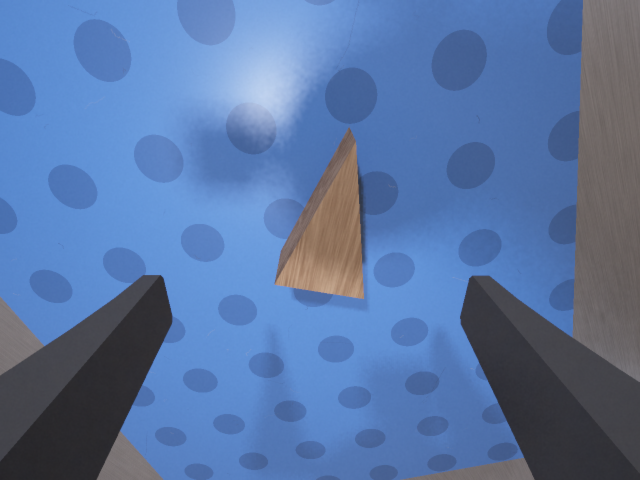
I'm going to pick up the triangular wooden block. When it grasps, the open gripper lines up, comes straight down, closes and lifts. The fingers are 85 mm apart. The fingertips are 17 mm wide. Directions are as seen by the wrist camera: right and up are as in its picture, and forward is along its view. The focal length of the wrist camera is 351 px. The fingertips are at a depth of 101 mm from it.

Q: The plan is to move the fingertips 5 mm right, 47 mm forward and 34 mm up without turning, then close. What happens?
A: The fingers miss it, and close on air.
